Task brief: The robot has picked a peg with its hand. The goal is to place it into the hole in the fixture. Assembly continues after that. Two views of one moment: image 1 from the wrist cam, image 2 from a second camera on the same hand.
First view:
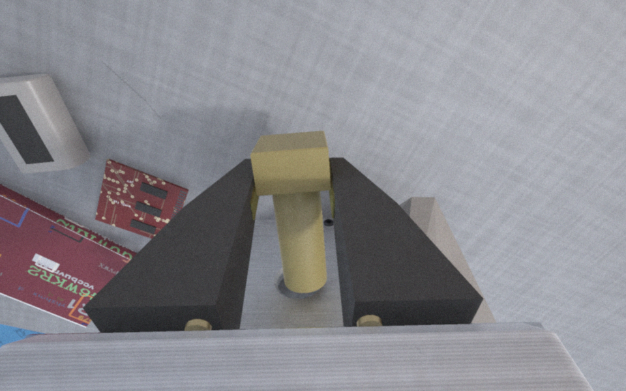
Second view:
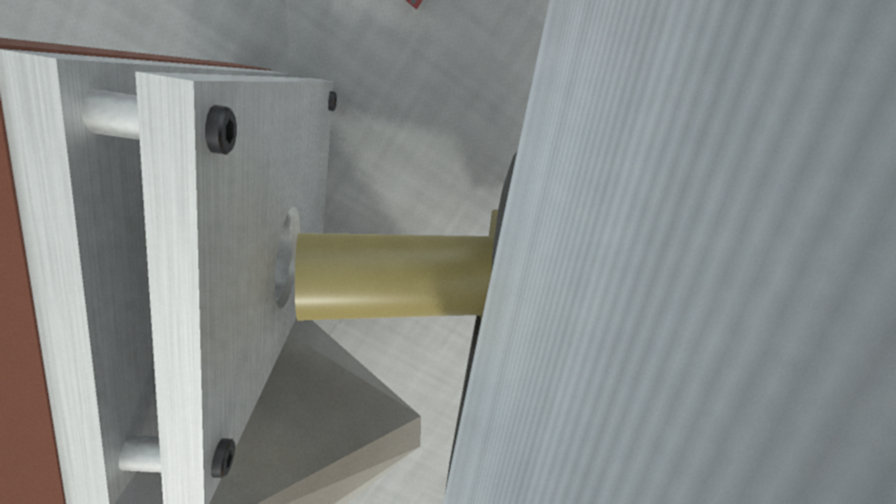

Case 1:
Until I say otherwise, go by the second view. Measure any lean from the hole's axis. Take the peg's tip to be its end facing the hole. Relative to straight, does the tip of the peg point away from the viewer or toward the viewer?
toward

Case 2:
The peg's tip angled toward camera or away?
toward

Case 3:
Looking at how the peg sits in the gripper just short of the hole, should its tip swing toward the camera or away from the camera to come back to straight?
Its tip should swing 6° away from the camera.

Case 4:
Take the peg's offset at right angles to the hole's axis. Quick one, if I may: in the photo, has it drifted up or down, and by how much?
Down, 4.1 mm

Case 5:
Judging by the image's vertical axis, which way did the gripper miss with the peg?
Down

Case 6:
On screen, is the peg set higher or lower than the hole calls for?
lower

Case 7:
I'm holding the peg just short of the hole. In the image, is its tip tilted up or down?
Down

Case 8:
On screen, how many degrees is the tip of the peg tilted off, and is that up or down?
7°, down
